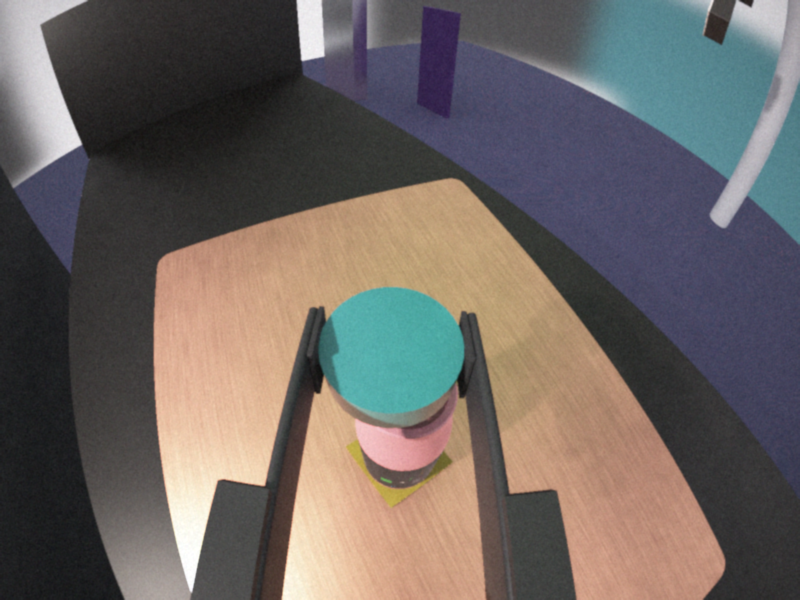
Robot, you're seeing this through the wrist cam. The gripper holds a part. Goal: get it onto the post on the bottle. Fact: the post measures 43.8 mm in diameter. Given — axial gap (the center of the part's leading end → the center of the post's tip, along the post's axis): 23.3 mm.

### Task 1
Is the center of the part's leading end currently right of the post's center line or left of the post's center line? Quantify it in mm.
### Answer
Left, 8 mm

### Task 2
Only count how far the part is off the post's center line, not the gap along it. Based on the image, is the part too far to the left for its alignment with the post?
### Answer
Yes

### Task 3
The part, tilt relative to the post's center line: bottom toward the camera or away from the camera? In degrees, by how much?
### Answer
Away, 1°

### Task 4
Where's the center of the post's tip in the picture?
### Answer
(408, 390)

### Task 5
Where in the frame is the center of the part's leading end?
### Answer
(391, 365)

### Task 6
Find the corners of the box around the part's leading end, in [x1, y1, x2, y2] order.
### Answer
[325, 311, 456, 428]

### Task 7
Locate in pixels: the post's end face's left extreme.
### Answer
(360, 386)

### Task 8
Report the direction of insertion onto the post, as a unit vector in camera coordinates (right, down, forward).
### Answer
[-0.03, 0.61, 0.79]

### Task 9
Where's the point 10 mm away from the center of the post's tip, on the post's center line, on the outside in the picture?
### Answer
(409, 380)

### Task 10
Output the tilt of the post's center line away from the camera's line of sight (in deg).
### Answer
24°

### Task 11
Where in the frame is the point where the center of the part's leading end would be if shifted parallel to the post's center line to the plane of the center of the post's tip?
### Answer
(390, 390)

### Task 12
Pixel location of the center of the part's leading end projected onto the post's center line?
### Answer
(411, 365)
